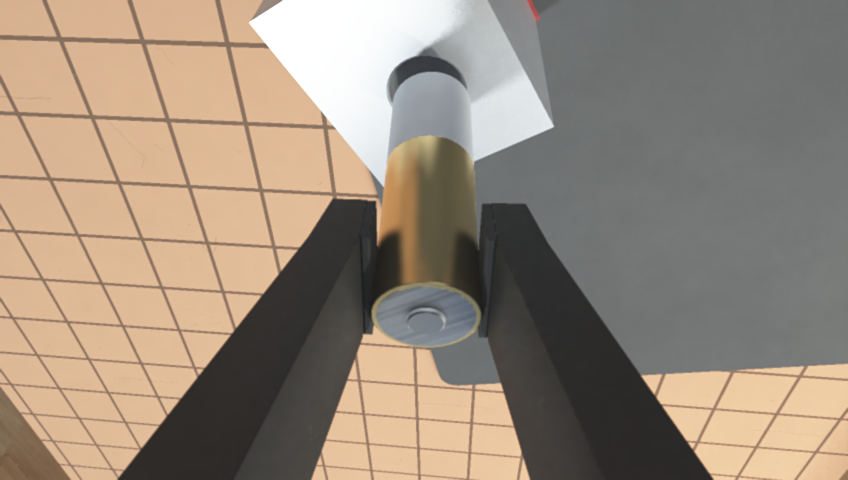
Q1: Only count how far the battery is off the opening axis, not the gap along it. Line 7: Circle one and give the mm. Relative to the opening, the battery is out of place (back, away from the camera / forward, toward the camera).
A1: Forward, toward the camera, 1 mm

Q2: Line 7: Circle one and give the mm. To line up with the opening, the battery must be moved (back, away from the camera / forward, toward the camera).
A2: Back, away from the camera, 1 mm

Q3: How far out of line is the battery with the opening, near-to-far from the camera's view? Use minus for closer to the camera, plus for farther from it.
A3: -1 mm

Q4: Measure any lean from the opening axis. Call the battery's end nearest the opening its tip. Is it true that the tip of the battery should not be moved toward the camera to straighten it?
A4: Yes

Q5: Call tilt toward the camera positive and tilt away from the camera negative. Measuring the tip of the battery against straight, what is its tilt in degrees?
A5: +2°

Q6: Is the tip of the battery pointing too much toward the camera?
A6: Yes

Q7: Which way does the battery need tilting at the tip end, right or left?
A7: Right

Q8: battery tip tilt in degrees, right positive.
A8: -2

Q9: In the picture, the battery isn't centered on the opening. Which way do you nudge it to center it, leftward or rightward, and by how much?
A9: Leftward, 2 mm

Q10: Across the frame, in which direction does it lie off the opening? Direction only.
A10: right
